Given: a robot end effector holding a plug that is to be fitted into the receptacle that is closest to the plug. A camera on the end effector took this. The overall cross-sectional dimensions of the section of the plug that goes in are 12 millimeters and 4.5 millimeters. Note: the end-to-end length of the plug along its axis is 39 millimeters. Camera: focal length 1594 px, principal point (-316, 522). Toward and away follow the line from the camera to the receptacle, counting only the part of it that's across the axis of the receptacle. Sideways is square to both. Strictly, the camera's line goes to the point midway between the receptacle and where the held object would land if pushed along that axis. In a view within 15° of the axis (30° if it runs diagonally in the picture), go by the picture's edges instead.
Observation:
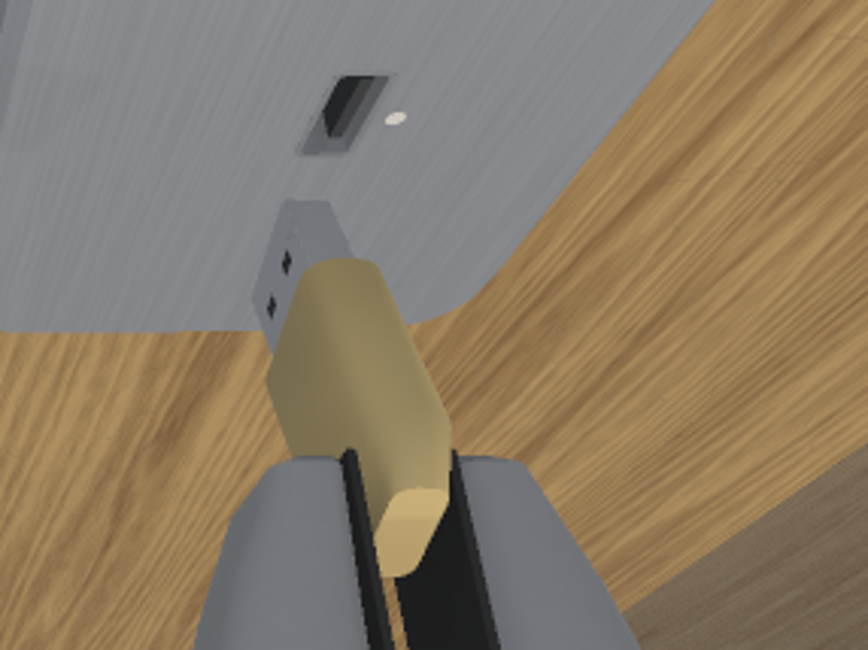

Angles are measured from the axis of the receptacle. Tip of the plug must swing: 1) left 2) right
2
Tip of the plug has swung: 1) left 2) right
1
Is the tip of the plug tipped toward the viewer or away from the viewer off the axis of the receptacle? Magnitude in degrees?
19 deg away
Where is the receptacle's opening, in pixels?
(343, 116)
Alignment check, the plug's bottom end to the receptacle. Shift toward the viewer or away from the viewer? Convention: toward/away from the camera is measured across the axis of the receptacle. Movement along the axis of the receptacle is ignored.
Away
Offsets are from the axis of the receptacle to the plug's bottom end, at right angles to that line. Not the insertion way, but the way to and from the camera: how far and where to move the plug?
6 mm farther from the camera
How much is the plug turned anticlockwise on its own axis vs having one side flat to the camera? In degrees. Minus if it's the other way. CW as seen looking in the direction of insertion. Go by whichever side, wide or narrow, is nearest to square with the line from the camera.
-31
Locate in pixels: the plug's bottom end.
(288, 250)
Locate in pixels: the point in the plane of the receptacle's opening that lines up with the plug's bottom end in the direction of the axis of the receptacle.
(261, 103)
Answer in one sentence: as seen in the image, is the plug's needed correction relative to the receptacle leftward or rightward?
Its needed correction is rightward.
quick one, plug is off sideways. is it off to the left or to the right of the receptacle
to the left
